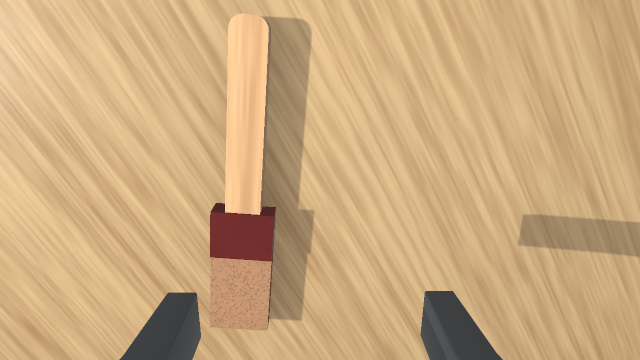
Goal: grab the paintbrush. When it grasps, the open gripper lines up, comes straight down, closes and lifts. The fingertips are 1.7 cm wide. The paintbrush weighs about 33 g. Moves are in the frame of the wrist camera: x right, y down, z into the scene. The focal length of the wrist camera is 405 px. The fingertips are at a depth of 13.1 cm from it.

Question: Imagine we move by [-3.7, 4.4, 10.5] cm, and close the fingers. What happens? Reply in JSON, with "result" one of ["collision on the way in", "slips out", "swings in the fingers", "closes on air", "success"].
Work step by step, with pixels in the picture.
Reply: Open fingertips: [188, 330] and [313, 330]
Their height above the table: 0.8 cm
Way in: clear.
The fingers overlap it by 0.4 cm from their tips.
Width at the pads: 3.2 cm
Once gripped, the pads press on it head-on.
Weight: about 33 g
Center of mass: [244, 205], 7.2 cm horizontally from the middle of where it's gripped
The pads can hold that.
Answer: {"result": "success"}

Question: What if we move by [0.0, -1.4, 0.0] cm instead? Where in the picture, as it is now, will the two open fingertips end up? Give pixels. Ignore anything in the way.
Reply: [199, 270] and [422, 269]

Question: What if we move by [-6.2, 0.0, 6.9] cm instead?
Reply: [114, 268] and [262, 268]

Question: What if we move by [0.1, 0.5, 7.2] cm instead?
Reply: [243, 277] and [387, 276]

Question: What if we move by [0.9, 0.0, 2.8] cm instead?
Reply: [242, 291] and [427, 290]

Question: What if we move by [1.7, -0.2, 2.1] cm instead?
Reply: [262, 291] and [454, 290]

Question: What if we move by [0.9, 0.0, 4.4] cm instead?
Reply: [249, 281] and [416, 280]

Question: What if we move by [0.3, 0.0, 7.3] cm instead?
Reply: [248, 266] and [391, 266]

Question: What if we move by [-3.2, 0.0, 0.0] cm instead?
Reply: [99, 315] and [324, 314]
